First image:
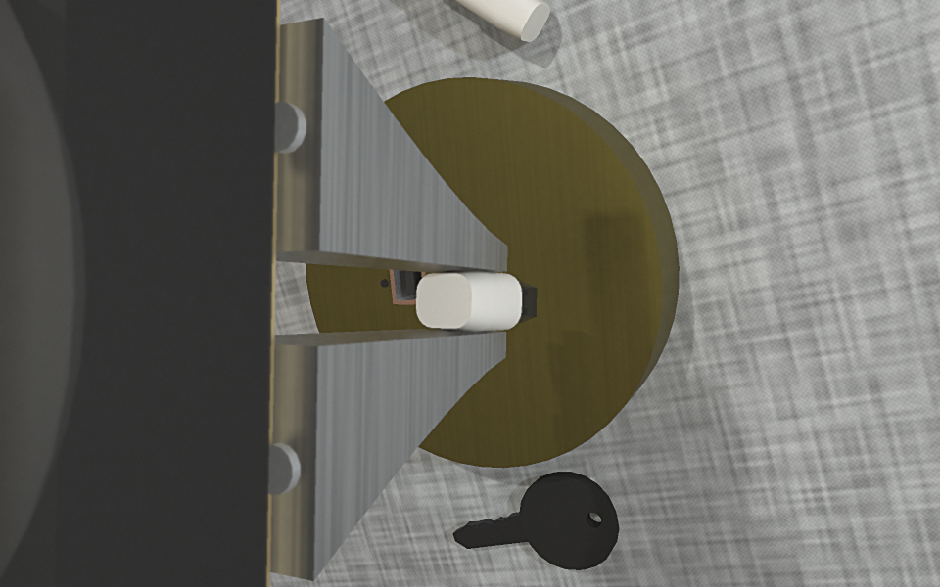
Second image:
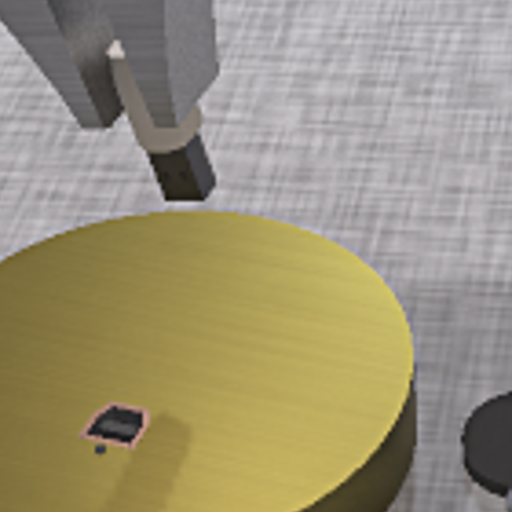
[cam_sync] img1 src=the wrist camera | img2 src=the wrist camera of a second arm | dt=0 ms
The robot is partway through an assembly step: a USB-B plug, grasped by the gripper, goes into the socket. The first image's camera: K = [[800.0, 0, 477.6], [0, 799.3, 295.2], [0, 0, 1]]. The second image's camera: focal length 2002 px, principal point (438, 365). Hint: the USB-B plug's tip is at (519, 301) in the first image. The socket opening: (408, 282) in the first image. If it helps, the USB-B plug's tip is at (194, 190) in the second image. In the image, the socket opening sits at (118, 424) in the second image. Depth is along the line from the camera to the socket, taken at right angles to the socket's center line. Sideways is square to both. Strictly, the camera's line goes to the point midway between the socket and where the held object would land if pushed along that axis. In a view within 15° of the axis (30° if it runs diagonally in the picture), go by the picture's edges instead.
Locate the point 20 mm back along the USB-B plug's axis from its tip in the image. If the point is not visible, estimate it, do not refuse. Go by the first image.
(473, 301)

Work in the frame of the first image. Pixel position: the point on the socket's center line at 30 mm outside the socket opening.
(334, 310)

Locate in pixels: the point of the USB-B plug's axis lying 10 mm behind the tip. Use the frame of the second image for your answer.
(176, 143)

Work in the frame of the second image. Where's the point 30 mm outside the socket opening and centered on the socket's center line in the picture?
(90, 288)

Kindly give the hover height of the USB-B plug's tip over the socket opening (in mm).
22.1

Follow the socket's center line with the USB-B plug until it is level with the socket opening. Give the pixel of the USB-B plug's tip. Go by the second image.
(209, 287)

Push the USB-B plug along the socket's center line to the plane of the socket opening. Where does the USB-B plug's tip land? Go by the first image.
(559, 280)

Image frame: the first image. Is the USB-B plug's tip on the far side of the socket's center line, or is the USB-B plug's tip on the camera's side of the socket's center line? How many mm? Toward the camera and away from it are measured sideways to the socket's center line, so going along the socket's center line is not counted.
35.9 mm to the camera's side

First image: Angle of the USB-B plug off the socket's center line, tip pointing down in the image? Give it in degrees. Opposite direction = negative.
12

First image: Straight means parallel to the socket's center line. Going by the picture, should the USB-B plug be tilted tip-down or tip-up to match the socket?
tip-up

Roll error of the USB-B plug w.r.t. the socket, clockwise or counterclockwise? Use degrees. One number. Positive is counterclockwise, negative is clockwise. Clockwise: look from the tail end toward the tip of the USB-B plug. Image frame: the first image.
0
